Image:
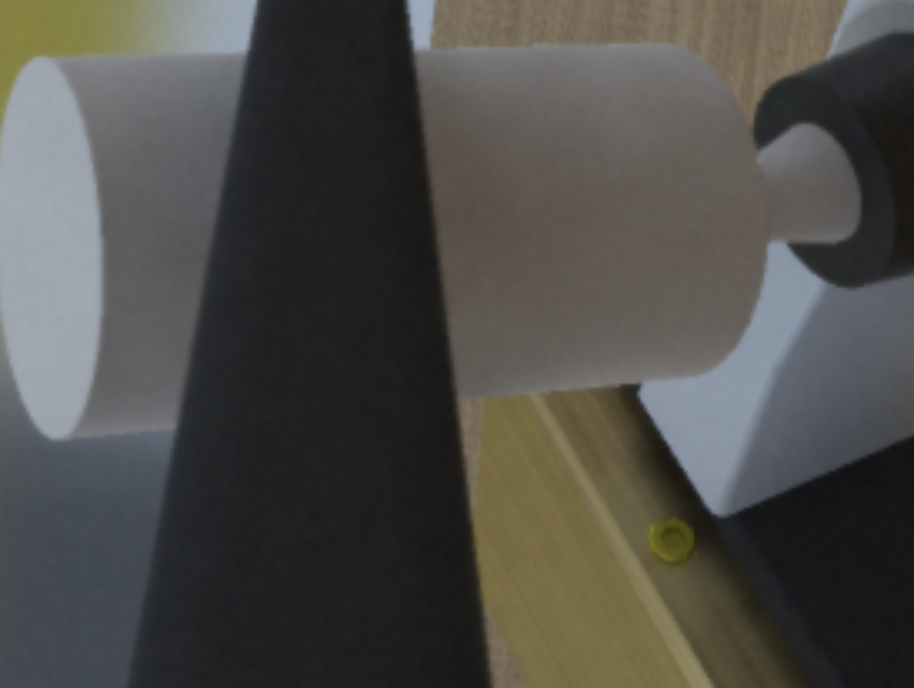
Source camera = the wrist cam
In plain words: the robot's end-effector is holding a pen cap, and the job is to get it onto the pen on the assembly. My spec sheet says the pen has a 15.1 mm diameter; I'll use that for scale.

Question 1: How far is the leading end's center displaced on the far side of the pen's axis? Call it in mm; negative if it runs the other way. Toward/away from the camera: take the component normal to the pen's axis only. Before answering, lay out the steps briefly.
Leading end at (669, 209), pen at (745, 207)
Gap along the axis ≈ 8.5 mm
Pushed straight on, it lands at (791, 168)
Its miss has a component of 55.9 px nearer to the camera
Scale that way ≈ 9.22 px/mm
Offset = 55.9 / 9.22 = 6.1 mm
So: -6.1
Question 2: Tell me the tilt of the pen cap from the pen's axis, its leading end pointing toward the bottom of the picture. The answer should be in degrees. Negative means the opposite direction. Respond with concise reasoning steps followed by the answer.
Leading end at (669, 209)
30 mm back along its center line: (171, 238)
If it were straight, that would be at (183, 369)
The difference has a component of 126.7 px toward the top of the picture
At about 19.68 px/mm, that's 126.7 / 19.68 = 6.4 mm
Its back end leans asin(6.4 / 30) = 12° that way, so its leading end points toward the bottom of the picture
So: 12
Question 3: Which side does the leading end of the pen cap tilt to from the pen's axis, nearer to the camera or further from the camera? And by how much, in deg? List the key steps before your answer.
If it were straight, the pen cap would be seen about 60° from end-on
It's seen about 56° from end-on
Its back end leans 60 - 56 = 4° nearer to the camera, so its leading end points further from the camera
So: 4° further
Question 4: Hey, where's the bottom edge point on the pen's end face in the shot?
(759, 242)
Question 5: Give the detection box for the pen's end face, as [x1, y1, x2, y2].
[723, 171, 769, 243]
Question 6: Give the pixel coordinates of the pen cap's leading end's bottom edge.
(698, 376)
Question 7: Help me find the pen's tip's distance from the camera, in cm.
12.6 cm
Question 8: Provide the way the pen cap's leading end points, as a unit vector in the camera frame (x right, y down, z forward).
[0.93, -0.01, 0.38]
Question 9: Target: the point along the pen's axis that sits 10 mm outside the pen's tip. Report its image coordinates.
(607, 254)
